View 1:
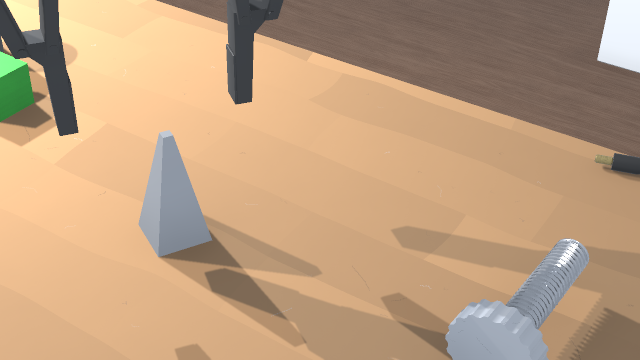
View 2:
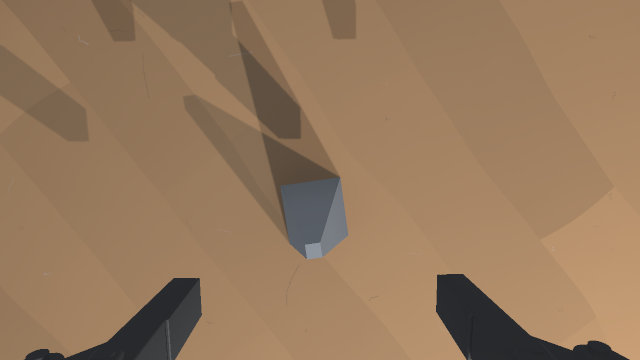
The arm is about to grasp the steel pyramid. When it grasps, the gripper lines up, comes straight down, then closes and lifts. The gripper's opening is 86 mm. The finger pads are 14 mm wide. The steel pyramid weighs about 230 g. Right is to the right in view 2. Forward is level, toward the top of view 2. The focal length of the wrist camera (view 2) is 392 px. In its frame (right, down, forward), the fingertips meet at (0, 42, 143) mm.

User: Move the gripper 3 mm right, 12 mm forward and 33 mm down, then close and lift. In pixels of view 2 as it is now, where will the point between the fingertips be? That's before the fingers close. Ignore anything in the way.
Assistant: (325, 236)

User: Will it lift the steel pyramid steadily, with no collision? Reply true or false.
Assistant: true

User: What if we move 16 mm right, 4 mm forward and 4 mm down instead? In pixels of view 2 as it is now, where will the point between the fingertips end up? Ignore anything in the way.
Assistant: (360, 281)

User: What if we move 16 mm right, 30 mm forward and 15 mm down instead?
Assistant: (358, 204)

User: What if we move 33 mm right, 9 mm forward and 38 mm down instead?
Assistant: (390, 239)

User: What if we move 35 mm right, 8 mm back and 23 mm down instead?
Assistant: (399, 289)

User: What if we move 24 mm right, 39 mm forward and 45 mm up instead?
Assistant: (422, 219)

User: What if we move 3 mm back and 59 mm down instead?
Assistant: (318, 251)

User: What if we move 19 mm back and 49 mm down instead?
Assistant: (318, 288)
